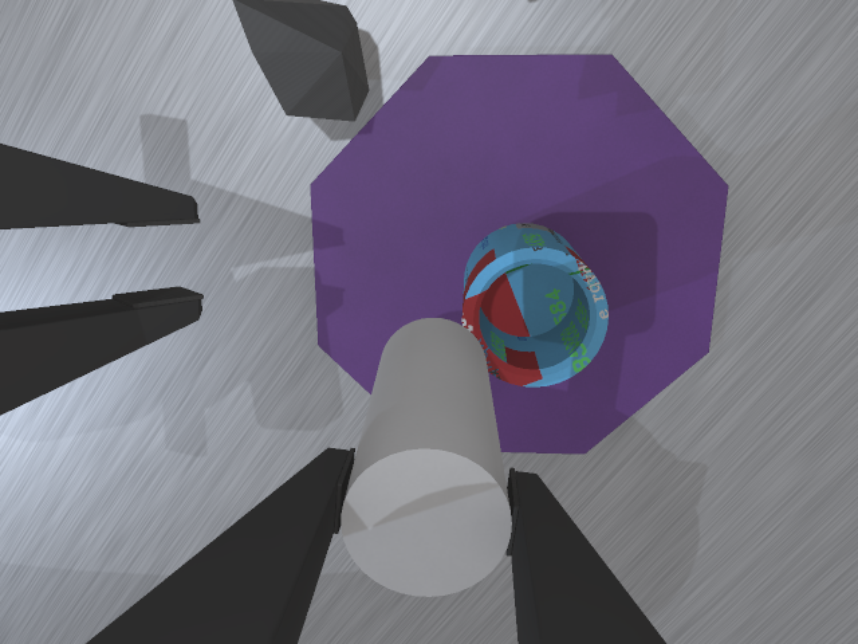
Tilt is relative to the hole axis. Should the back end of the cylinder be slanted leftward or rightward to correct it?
It should be slanted leftward.
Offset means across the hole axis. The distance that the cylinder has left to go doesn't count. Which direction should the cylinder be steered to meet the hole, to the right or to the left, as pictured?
It should be steered to the right.
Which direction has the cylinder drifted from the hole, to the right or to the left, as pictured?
It has drifted to the left.
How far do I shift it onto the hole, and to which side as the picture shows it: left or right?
28.4 mm to the right
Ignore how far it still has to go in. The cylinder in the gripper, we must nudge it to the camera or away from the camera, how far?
To the camera, 12.3 mm.
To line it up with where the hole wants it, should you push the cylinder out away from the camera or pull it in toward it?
Pull in
